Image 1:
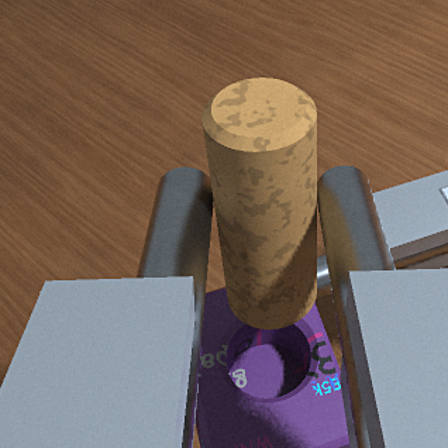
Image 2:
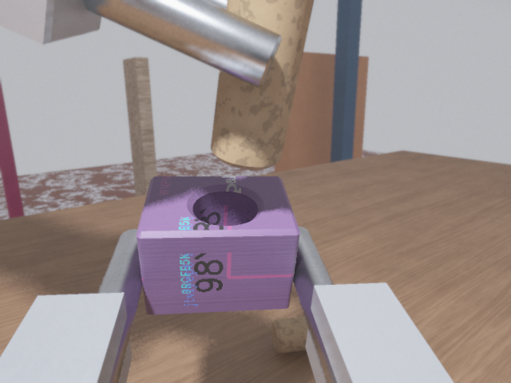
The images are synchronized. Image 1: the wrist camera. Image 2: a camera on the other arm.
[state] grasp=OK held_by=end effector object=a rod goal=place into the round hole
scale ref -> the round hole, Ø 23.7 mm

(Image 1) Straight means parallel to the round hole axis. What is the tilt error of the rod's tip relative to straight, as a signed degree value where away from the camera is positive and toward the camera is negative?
-5°
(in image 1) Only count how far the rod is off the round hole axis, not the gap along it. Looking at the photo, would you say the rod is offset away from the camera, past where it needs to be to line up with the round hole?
Yes
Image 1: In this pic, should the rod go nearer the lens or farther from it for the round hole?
Nearer
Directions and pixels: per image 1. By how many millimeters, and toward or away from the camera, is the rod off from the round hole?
6.4 mm away from the camera.
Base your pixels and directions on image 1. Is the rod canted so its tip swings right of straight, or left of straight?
Right
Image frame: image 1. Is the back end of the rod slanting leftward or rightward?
It slants leftward.
